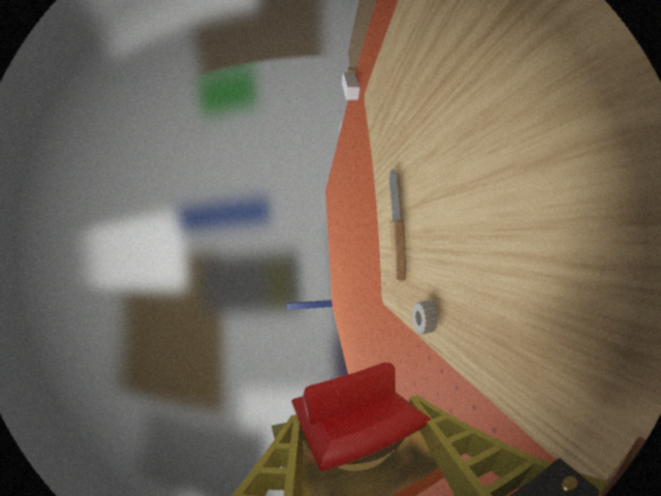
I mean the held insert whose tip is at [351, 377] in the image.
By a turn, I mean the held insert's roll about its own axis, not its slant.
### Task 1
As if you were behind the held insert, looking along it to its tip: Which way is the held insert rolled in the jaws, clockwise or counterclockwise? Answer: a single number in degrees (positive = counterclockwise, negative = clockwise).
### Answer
-17
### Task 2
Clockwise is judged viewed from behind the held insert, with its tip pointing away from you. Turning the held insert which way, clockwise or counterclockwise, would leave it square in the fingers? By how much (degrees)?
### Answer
17 degrees counterclockwise
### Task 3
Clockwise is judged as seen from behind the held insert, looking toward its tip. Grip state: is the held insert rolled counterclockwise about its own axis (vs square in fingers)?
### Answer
no
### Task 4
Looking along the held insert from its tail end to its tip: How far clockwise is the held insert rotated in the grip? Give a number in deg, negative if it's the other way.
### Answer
17
